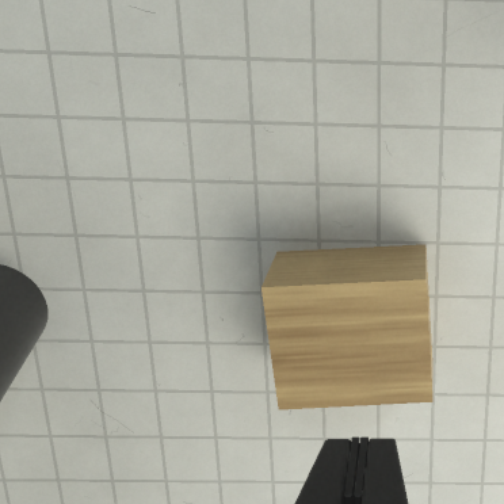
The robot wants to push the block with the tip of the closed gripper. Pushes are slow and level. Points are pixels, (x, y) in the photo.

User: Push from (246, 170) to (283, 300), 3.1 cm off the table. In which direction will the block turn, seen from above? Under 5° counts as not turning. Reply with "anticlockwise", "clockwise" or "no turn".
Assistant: anticlockwise
